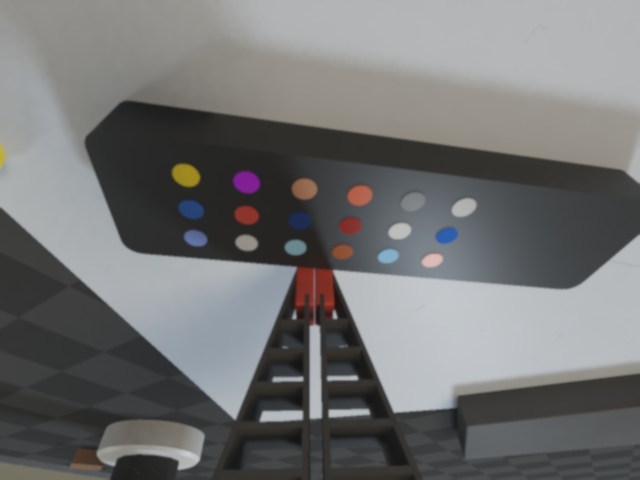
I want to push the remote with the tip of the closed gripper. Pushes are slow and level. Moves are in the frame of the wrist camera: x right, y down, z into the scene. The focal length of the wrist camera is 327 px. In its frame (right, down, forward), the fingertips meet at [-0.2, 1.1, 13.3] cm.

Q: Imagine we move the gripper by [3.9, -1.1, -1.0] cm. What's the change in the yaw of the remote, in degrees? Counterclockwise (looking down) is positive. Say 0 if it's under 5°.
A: 10
